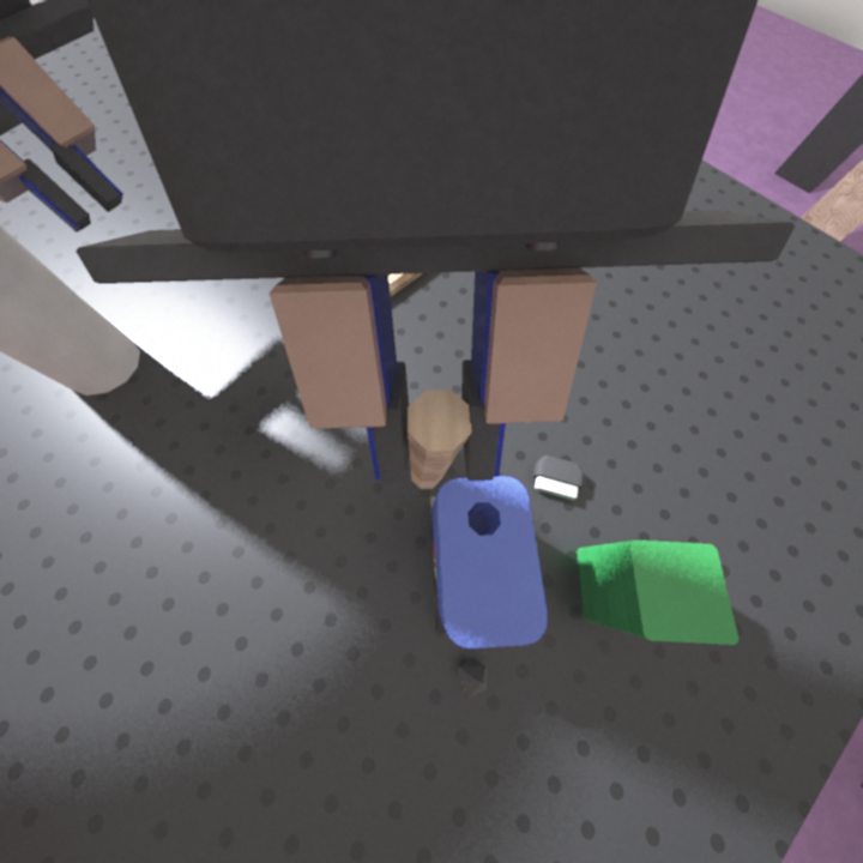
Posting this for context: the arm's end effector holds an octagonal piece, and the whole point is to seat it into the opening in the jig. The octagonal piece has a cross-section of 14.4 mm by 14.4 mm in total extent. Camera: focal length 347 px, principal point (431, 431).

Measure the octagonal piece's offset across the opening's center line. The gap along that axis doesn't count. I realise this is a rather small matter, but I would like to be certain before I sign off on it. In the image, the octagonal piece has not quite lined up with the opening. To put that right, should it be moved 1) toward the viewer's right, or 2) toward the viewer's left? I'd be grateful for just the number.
1

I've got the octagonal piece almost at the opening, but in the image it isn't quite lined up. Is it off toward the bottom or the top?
top

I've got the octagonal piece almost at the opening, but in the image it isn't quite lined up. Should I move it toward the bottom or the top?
bottom

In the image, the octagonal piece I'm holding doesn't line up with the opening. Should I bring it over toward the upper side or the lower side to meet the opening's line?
lower

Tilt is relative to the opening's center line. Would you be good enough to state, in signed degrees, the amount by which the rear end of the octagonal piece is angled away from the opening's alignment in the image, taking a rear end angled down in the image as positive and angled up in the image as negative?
+8°

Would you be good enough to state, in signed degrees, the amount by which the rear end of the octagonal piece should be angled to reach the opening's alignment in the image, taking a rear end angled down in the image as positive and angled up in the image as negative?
-8°

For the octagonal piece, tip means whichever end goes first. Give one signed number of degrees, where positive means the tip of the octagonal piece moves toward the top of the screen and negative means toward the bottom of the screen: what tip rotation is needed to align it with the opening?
-8
